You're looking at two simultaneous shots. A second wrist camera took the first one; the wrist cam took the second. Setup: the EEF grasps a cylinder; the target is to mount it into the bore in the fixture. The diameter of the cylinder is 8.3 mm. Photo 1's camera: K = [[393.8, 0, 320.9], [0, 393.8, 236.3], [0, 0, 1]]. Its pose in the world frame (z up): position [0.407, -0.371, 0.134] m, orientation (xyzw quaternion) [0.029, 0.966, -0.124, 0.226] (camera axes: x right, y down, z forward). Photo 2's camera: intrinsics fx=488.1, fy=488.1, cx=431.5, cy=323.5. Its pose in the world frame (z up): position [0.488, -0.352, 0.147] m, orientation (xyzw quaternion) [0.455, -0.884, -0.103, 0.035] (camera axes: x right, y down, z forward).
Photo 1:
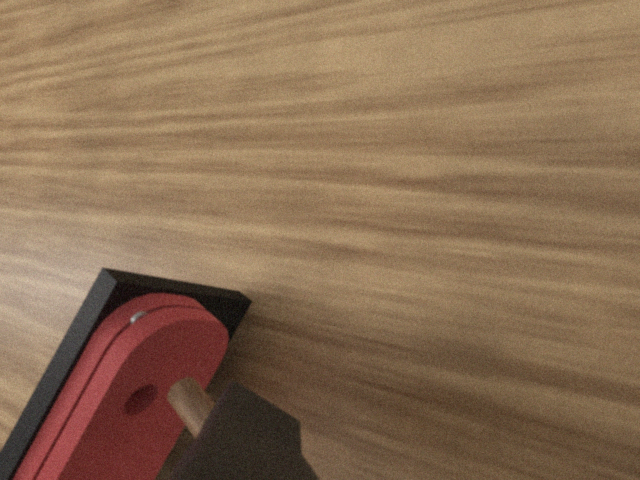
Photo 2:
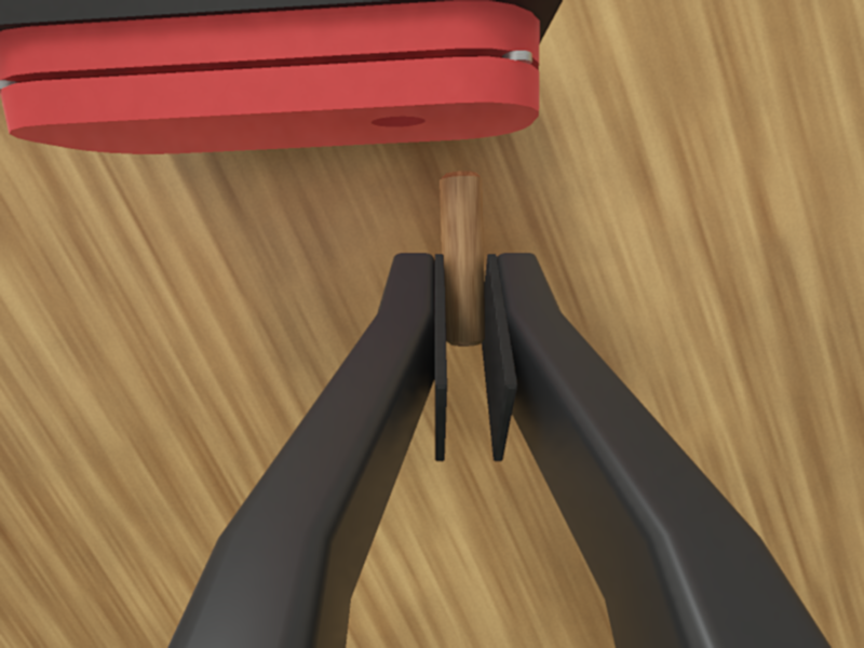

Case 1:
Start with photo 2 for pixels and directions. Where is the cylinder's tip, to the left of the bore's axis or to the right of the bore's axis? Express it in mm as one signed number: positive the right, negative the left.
+11.7
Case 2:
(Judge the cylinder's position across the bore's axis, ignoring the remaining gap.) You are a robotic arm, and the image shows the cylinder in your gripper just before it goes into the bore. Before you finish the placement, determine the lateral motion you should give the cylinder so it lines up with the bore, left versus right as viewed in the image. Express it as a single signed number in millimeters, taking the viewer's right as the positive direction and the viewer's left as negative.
-11.7 mm
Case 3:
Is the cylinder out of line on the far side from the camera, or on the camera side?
On the camera side, 0.8 mm.
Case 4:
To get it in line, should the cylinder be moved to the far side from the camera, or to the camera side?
To the far side from the camera, 0.8 mm.
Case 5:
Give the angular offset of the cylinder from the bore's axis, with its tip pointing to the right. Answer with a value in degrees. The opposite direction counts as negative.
0
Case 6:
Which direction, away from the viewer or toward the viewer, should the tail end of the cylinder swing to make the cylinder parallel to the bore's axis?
away
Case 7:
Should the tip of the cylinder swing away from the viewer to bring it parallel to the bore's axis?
no
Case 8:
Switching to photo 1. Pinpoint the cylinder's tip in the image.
(179, 387)
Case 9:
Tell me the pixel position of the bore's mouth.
(141, 399)
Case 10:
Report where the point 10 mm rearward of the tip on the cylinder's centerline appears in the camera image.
(198, 411)
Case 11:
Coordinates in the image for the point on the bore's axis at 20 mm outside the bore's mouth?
(180, 448)
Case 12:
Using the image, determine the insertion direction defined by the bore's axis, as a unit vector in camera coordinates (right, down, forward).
[-0.75, -0.44, 0.50]
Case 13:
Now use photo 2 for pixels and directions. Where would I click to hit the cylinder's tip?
(460, 174)
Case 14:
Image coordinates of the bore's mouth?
(398, 121)
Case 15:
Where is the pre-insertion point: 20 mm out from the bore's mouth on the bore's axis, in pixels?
(404, 227)
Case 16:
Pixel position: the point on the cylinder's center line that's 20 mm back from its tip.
(463, 276)
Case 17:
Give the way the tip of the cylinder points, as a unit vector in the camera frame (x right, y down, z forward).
[-0.03, -0.99, -0.13]
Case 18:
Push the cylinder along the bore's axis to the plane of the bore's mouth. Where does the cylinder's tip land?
(459, 118)
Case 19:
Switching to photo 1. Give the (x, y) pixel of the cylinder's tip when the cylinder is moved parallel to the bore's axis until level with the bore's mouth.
(159, 365)
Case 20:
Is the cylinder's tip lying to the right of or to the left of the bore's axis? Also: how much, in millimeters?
9.1 mm right
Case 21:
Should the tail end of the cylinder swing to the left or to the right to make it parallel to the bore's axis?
right
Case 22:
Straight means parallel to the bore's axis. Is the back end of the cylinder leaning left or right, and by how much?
Left, 3°
